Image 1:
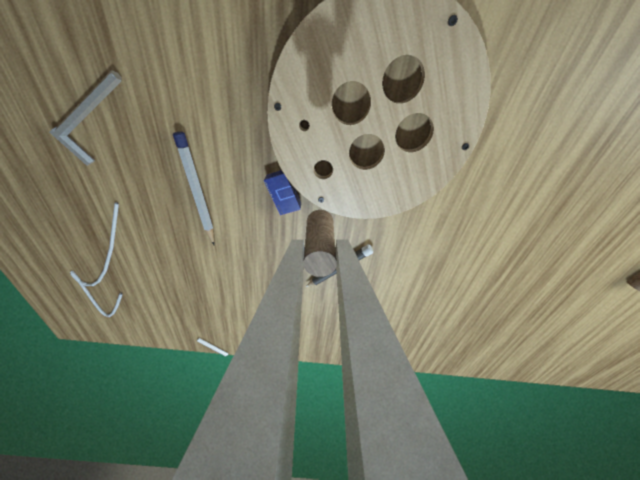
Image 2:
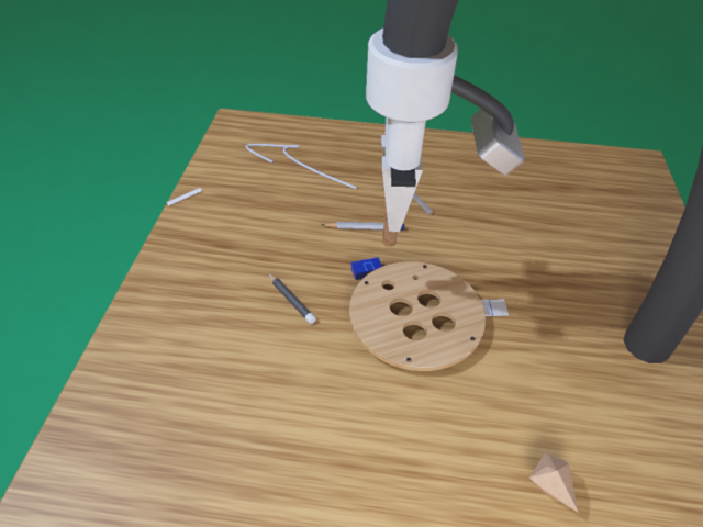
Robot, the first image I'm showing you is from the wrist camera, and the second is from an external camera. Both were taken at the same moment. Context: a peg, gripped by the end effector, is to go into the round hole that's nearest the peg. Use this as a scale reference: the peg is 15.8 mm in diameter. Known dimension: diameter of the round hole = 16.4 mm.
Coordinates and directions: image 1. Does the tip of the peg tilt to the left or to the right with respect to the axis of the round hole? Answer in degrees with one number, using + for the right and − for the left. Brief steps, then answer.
Tip at (320, 221)
30 mm back along its center line: (320, 252)
If it were straight, that would be at (317, 252)
The difference has a component of 2.3 px to the right
At about 1.99 px/mm, that's 2.3 / 1.99 = 1.2 mm
Its back end leans asin(1.2 / 30) = 2° that way, so its tip points to the left
So: -2

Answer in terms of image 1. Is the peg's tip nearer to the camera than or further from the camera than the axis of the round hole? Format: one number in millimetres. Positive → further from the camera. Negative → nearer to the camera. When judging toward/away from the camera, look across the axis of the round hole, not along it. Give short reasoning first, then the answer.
Image 1: tip at (320, 221), round hole at (323, 169)
Image 2: tip at (389, 241), round hole at (388, 285)
Let g be the gap along the axis, d the offset away from image 1's camera, and s the offset to the right in image 1
s ≈ 0.3 mm
In image 1 it looks 29.6 mm out along the axis: 0.35 g + 0.94 d = 29.6
In image 2 it looks 48.4 mm out along the axis: 0.67 g - 0.03 d - 0.74 s = 48.4
Solving: g = 72.8 mm, d = 4.4 mm
So: 4.4

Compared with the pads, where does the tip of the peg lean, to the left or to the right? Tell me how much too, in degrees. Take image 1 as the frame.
0°

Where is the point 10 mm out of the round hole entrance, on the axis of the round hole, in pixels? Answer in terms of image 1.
(323, 174)

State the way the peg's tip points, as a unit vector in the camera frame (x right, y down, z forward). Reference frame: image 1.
[0.00, -0.59, 0.81]

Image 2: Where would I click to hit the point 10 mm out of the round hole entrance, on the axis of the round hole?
(389, 279)

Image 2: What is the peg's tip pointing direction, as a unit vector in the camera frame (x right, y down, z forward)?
[-0.02, 0.67, 0.75]

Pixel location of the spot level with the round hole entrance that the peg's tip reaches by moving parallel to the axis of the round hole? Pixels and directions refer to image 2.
(384, 284)

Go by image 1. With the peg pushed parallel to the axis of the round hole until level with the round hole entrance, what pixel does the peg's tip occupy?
(323, 175)
